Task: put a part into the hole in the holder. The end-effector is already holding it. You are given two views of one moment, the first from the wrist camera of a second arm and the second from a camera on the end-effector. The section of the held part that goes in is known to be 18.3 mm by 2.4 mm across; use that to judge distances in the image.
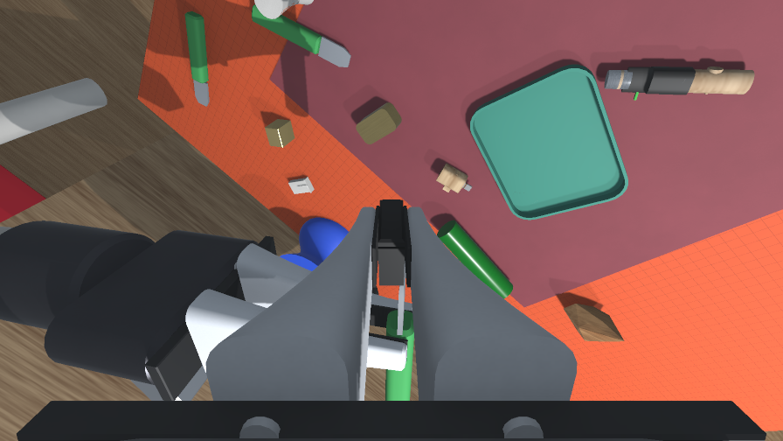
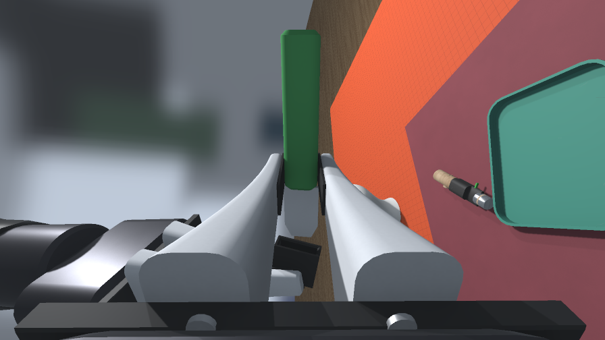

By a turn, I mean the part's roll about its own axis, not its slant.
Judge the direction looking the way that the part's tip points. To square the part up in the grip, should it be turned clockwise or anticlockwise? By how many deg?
anticlockwise, 7 deg
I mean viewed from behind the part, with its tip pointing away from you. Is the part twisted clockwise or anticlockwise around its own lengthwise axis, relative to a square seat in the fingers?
clockwise
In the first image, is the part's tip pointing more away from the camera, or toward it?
toward
